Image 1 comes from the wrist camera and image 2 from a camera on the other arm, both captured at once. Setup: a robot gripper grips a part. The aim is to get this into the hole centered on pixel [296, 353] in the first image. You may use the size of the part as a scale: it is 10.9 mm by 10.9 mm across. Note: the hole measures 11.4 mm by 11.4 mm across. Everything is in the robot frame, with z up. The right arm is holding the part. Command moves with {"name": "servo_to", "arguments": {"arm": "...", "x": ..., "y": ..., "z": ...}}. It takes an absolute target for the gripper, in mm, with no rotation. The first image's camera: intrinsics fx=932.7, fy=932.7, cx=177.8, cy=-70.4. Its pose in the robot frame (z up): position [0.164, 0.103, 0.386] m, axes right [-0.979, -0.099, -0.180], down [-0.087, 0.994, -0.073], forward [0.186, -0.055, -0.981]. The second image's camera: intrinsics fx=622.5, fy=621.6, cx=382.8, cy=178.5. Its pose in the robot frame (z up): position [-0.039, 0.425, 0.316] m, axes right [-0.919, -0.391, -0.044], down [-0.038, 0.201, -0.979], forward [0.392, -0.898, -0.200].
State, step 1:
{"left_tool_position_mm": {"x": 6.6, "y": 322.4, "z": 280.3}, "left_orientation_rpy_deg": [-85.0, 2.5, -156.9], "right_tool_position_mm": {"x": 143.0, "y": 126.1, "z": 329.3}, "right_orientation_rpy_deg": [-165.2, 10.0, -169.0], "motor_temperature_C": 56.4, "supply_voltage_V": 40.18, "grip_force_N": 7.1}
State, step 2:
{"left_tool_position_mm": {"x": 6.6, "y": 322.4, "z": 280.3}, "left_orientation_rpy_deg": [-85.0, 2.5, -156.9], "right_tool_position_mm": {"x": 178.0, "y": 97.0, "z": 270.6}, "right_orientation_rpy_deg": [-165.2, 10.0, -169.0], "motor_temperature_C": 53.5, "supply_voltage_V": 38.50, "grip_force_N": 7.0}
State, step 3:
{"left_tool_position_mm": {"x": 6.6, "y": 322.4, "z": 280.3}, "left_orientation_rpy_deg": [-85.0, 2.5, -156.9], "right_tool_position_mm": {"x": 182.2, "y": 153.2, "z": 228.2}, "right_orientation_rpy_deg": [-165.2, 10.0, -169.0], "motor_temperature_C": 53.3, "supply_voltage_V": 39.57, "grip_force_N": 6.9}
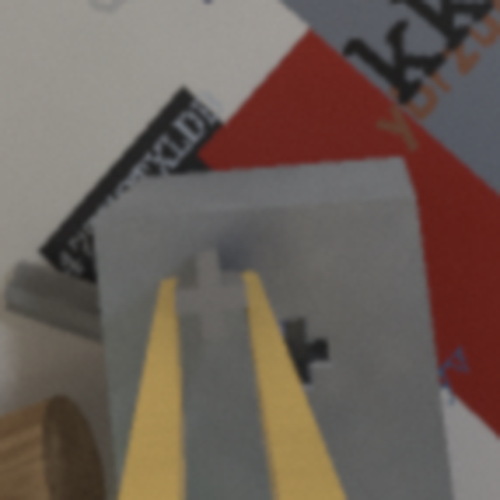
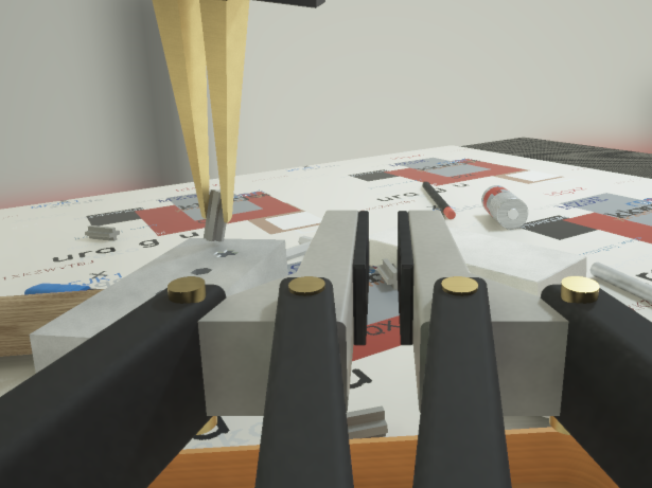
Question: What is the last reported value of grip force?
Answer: 6.9 N

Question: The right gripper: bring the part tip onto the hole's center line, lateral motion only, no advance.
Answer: {"name": "servo_to", "arguments": {"arm": "right", "x": 165.9, "y": 163.9, "z": 228.2}}

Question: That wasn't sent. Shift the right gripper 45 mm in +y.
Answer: {"name": "servo_to", "arguments": {"arm": "right", "x": 182.2, "y": 198.2, "z": 228.2}}
